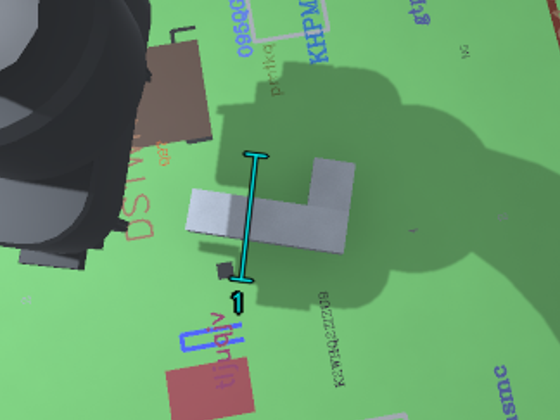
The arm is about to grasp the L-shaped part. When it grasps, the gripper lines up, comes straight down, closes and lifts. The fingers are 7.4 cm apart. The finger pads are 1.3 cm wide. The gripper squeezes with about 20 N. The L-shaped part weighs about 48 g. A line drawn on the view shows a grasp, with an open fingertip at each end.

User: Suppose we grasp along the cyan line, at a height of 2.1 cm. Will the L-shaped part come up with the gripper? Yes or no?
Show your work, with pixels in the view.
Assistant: Open fingertips: (241, 279) and (256, 155)
Way in: clear.
Between the pads: nothing. They close 0.4 cm short of it.
Answer: No
